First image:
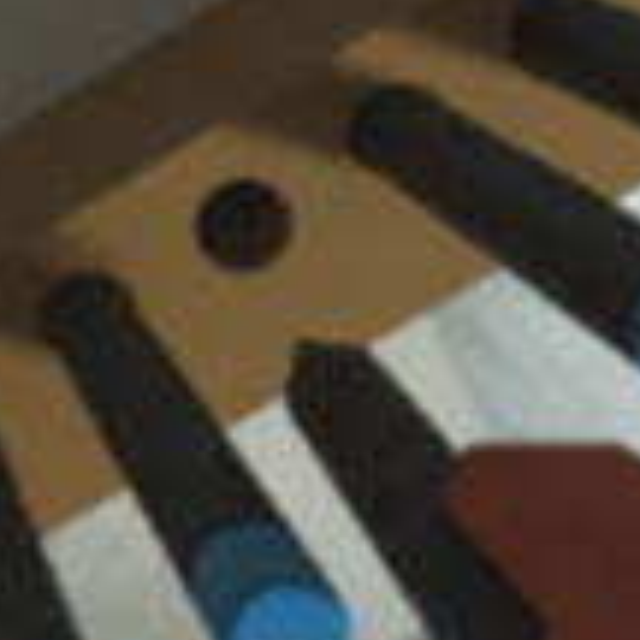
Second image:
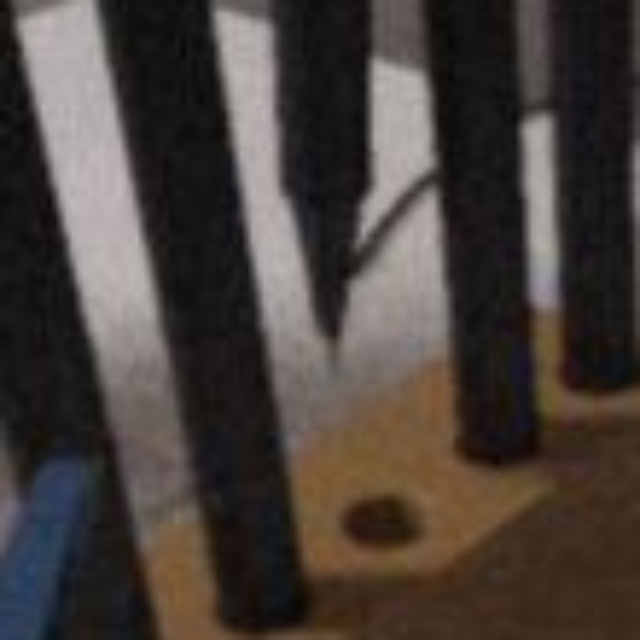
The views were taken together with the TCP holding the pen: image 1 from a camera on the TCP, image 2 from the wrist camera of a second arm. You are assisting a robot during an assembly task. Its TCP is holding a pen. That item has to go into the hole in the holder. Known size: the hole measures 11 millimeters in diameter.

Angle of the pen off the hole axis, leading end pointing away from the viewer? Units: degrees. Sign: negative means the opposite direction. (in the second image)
2
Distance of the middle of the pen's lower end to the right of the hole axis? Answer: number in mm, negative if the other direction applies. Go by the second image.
-4.4
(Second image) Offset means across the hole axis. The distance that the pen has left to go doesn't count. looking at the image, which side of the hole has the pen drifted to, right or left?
left
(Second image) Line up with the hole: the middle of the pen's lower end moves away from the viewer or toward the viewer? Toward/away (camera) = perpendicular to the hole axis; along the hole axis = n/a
toward
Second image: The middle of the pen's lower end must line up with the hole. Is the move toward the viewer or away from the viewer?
toward
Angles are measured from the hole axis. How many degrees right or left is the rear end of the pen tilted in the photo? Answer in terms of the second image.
5° right.
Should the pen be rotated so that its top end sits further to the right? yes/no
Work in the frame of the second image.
no
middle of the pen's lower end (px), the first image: (297, 339)
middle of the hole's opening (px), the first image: (241, 225)
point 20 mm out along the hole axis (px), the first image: (283, 268)
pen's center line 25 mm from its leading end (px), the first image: (338, 394)
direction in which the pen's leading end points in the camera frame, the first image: [0.08, -0.22, 0.97]
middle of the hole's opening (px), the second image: (387, 519)
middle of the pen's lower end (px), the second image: (331, 377)
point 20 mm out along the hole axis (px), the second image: (370, 378)
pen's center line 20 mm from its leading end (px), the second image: (327, 227)
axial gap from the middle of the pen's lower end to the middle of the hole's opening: 15.5 mm
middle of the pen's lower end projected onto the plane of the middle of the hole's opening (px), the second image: (346, 483)
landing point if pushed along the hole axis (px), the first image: (264, 303)
